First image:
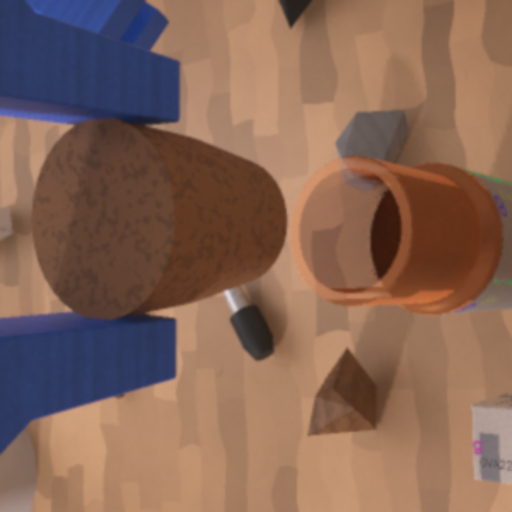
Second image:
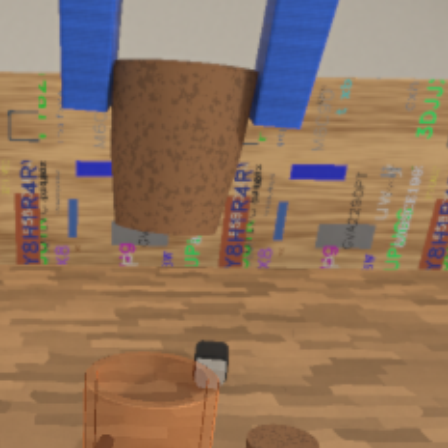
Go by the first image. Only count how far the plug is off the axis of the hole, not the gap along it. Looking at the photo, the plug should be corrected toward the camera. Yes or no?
No
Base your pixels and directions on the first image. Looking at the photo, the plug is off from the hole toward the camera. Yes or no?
Yes
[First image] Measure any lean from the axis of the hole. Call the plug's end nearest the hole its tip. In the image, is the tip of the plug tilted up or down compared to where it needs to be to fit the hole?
up
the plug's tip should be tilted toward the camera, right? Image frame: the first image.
yes
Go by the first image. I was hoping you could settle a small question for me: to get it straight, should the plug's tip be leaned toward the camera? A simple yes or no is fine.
Yes
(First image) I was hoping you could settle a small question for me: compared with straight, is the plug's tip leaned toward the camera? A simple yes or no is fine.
No
